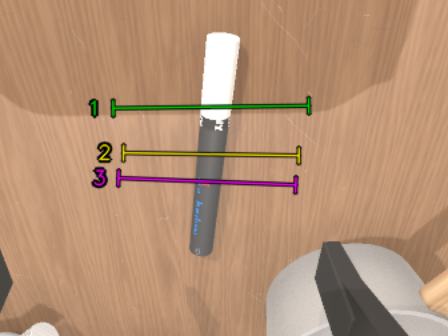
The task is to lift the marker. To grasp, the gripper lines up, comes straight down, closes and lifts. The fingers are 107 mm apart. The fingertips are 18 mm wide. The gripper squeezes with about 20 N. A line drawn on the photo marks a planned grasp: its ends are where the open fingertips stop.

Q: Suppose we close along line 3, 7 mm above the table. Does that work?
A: Yes
